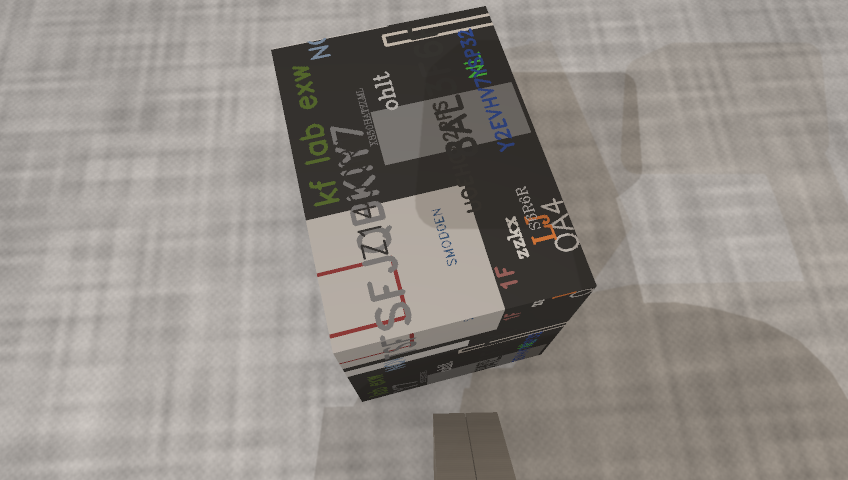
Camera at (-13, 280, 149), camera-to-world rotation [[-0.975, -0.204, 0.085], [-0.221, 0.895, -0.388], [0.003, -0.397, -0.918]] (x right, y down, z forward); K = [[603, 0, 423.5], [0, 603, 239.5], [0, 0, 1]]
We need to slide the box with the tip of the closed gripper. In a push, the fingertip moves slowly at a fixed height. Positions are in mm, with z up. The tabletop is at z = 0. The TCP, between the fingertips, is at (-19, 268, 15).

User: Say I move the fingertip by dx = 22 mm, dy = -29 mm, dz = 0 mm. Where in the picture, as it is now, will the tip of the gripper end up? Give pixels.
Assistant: (397, 296)

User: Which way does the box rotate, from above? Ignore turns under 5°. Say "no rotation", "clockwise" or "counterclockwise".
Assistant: clockwise
